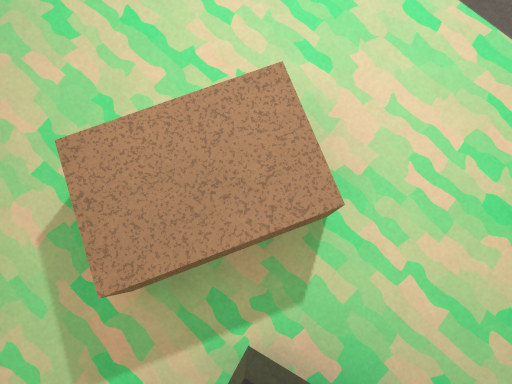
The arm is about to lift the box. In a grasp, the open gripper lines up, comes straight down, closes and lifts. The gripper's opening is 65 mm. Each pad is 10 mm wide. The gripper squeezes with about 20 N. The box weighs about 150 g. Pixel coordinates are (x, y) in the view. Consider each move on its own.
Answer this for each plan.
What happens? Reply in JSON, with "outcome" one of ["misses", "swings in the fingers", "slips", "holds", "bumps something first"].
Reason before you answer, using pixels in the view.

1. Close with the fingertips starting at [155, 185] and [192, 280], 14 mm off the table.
Way in: a finger hits the box at [144, 167].
Answer: {"outcome": "bumps something first"}

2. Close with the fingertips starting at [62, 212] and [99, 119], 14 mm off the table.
Way in: clear.
The fingers overlap it by 35 mm from their tips.
They meet a corner or a slope.
That's too steep for friction to hold.
Answer: {"outcome": "slips"}
